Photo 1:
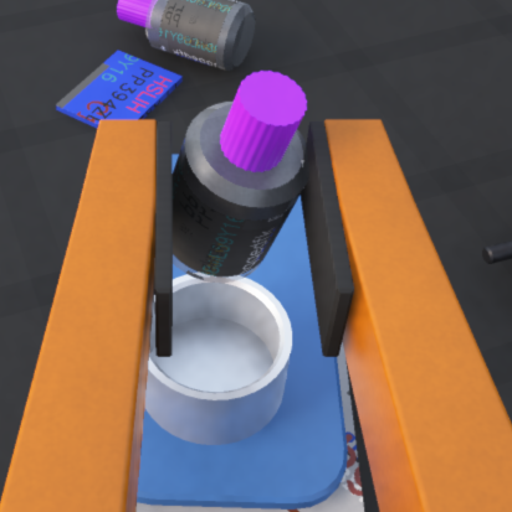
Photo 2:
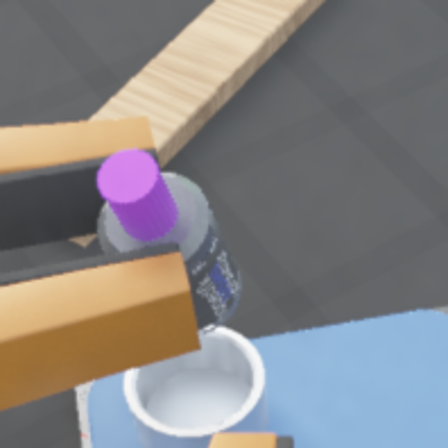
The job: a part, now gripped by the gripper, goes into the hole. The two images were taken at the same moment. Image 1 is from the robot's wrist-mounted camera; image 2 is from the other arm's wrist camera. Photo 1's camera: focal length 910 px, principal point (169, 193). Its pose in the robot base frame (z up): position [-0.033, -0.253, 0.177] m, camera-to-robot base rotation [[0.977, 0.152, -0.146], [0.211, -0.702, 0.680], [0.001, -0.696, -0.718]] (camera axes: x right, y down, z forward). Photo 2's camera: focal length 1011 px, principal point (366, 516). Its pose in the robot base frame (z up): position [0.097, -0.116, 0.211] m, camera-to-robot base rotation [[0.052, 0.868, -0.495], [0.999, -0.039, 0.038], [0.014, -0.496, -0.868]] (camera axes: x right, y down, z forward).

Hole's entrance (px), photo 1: (213, 331)
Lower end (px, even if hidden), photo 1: (210, 237)
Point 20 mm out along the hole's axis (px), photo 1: (217, 269)
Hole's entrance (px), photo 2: (194, 378)
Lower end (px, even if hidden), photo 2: (194, 296)
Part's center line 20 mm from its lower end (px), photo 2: (165, 244)
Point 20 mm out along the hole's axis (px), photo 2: (181, 319)
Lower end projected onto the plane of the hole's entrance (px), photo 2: (209, 370)
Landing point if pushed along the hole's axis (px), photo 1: (206, 317)
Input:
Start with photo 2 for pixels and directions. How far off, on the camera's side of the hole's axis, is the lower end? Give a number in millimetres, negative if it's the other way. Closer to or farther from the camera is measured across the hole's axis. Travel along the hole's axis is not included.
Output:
-1.5
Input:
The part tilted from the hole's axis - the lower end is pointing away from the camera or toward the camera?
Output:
Away
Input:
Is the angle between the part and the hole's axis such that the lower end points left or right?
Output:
Right
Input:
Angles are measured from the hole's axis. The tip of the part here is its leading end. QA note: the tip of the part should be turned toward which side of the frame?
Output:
Left
